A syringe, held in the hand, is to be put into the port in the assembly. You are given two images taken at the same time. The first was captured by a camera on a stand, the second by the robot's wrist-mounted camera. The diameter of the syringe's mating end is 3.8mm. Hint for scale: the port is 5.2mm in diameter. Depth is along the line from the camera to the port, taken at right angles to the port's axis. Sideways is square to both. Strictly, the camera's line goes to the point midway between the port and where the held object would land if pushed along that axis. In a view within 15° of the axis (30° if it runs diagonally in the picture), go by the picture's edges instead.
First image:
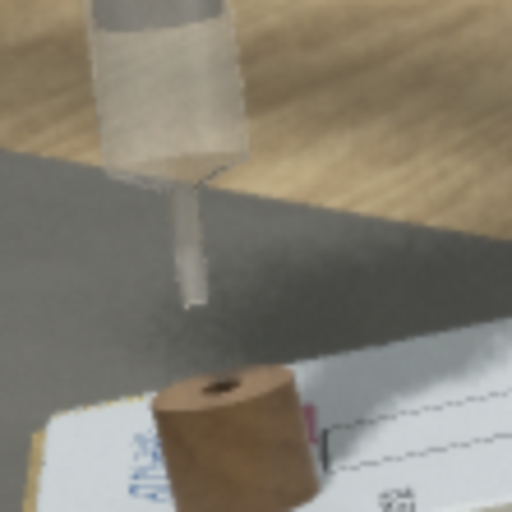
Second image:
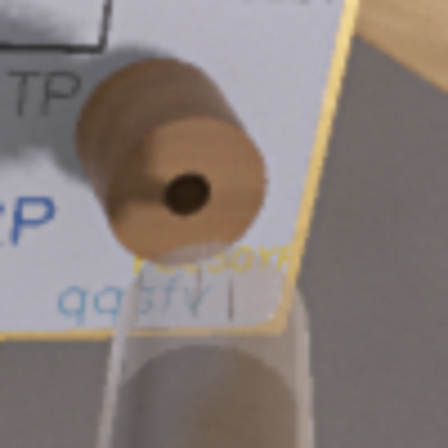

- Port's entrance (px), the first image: x=221, y=387
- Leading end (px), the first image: x=195, y=303
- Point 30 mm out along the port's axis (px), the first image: x=164, y=144
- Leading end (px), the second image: x=215, y=253
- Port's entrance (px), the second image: x=187, y=194
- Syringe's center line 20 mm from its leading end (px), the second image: x=210, y=348
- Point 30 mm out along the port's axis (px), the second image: x=277, y=358
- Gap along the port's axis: 10.6 mm
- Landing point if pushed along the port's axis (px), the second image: x=187, y=201
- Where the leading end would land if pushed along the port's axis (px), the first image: x=215, y=389

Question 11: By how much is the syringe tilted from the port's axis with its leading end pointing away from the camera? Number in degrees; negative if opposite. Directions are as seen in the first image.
-18.5

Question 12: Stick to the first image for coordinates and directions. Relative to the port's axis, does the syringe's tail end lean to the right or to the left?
Right

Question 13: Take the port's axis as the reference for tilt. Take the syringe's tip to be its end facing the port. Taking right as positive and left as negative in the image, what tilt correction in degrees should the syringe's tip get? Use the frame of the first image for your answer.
5.9°

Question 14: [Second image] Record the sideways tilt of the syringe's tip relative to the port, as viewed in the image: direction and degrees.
Right, 12.7°

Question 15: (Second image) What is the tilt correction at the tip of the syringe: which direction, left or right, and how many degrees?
Left, 12.7°

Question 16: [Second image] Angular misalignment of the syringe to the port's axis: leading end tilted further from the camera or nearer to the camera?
Further
